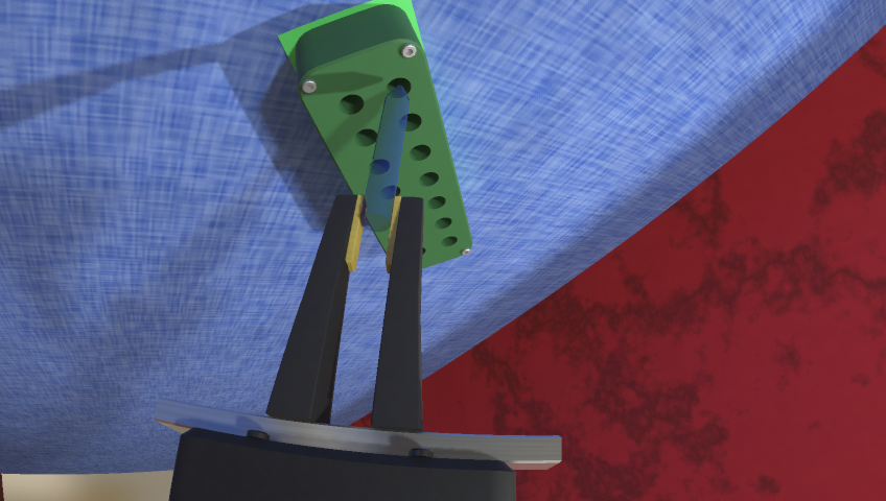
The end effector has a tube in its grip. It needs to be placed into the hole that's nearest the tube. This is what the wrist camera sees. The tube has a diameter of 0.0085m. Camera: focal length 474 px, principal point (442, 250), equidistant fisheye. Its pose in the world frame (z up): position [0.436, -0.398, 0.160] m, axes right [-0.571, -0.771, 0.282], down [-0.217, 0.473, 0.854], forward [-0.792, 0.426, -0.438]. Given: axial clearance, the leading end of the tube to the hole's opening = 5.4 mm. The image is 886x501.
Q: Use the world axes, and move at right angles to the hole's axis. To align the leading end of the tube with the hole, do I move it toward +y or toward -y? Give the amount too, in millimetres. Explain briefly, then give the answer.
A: Move to the right ≈ -0.5 mm, along [-0.45, -0.89, 0.00]
Move further from the camera ≈ 4.3 mm, along [-0.89, 0.44, 0.10]
y: -0.5 × -0.89 + 4.3 × 0.44 = 2.3 mm
Answer: 2.3 mm +y

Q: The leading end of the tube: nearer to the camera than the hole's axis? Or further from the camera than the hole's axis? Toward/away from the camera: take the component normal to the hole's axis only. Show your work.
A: Tip at (399, 87), hole at (398, 88)
Gap along the axis ≈ 5.4 mm
Pushed straight in, it lands at (396, 79)
Its miss has a component of 9.2 px nearer to the camera
Scale that way ≈ 2.14 px/mm
Offset = 9.2 / 2.14 = 4.3 mm
Answer: nearer

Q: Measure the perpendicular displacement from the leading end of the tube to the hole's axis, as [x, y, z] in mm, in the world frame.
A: [-3.6, 2.4, 0.4]

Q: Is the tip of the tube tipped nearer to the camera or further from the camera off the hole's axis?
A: further

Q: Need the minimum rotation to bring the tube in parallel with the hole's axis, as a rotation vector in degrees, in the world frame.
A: [14, -11, -2]

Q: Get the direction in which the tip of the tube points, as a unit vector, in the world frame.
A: [-0.28, -0.20, -0.94]

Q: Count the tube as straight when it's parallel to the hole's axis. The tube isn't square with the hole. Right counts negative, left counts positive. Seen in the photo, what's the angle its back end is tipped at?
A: 18°

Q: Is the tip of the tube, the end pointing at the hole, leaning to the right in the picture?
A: Yes

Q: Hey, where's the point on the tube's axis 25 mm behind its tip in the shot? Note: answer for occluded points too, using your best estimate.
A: (390, 135)

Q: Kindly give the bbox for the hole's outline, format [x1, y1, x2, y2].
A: [386, 77, 411, 98]

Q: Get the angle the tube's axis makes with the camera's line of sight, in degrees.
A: 38

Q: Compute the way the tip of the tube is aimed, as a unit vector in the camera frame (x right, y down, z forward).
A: [0.05, -0.84, 0.54]

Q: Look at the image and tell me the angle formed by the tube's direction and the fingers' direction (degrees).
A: 0

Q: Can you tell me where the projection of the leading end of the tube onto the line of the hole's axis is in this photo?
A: (401, 96)

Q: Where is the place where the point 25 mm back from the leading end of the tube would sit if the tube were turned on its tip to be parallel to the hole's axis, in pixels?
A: (415, 132)
